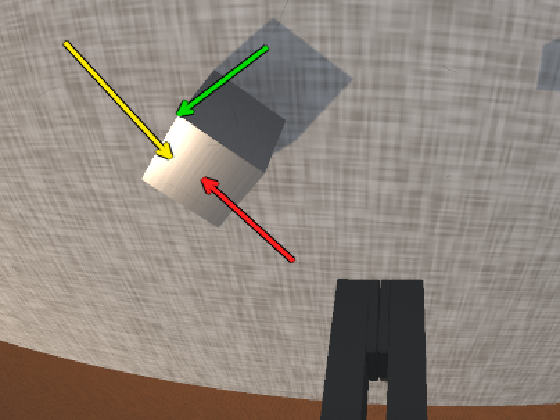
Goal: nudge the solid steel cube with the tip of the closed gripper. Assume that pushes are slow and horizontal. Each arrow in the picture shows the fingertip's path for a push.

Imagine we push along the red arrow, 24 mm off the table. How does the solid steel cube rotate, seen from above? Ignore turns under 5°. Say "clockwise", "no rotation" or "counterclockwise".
clockwise
